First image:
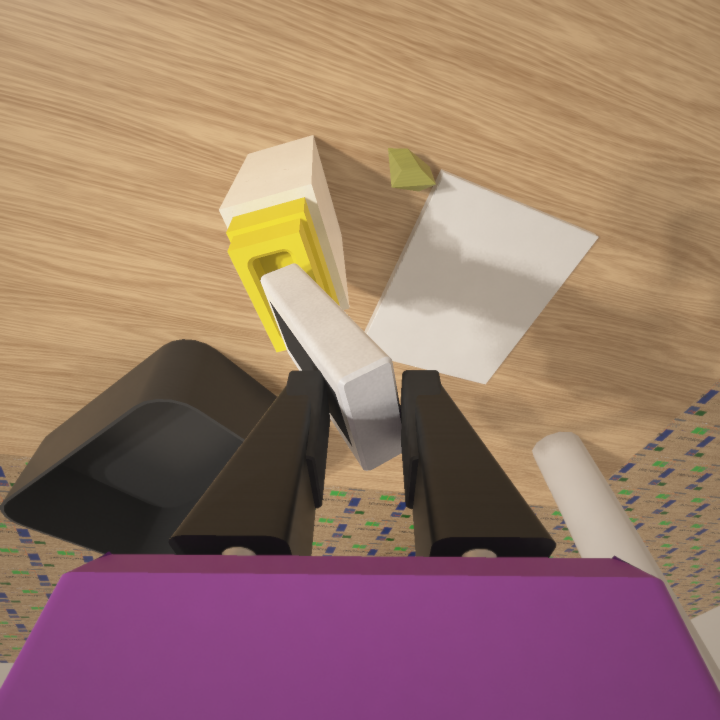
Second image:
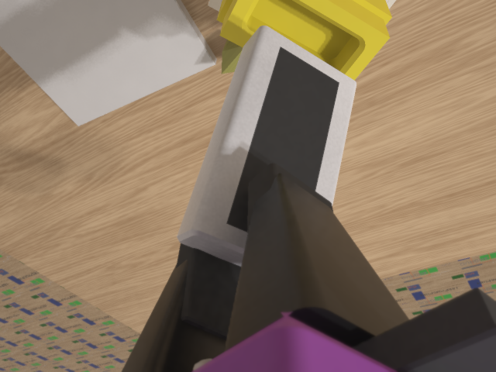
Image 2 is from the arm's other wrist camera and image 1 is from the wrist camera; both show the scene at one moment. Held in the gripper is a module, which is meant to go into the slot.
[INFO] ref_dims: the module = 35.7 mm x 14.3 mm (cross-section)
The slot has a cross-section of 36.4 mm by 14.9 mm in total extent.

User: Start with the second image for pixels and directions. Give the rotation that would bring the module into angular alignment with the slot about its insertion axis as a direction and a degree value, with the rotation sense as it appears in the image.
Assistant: anticlockwise 3 deg
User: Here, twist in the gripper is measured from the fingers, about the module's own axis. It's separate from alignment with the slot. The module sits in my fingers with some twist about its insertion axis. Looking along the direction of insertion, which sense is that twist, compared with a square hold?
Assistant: Counterclockwise
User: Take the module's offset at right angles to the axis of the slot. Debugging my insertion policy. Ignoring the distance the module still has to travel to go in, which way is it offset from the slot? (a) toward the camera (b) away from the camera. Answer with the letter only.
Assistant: b
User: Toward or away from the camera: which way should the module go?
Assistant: Toward the camera
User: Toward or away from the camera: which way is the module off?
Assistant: Away from the camera
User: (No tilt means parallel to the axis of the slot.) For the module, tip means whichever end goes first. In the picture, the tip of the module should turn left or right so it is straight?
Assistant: left
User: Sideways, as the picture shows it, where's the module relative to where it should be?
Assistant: Too far left
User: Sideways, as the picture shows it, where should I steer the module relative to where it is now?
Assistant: Further right
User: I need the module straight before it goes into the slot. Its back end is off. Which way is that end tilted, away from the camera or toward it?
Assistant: Away from the camera.
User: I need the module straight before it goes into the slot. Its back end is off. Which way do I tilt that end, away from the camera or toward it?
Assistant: Toward the camera.
